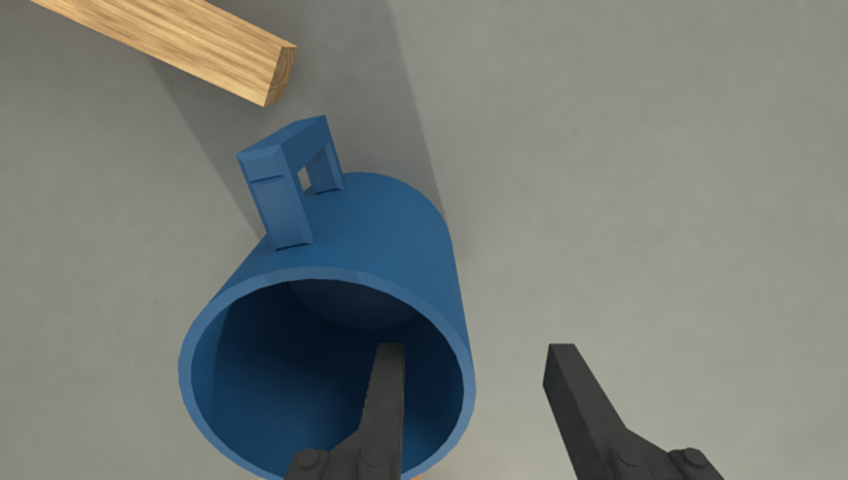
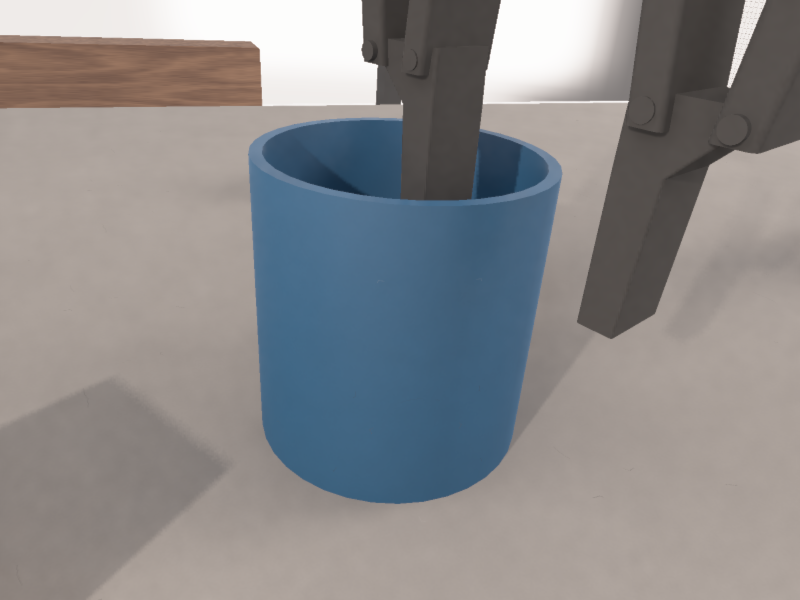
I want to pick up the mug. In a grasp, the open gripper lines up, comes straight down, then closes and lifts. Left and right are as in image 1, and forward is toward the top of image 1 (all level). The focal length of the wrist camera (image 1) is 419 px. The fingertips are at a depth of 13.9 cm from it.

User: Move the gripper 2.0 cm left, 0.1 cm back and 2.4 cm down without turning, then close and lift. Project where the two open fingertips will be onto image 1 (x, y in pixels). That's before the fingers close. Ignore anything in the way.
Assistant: (354, 324) and (476, 324)

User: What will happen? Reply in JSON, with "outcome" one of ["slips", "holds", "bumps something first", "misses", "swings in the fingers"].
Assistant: {"outcome": "holds"}

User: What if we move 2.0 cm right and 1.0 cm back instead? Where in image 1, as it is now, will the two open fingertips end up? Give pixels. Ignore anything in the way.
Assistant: (462, 387) and (598, 387)

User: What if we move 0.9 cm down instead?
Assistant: (405, 348) and (538, 348)

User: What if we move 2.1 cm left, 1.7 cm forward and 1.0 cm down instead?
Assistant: (342, 305) and (482, 305)

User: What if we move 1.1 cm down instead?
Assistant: (405, 344) and (537, 345)

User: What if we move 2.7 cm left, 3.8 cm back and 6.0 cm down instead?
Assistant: (355, 344) and (449, 344)

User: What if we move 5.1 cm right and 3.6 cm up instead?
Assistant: (601, 460) and (783, 460)

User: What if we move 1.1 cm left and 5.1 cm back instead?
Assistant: (378, 471) and (501, 470)
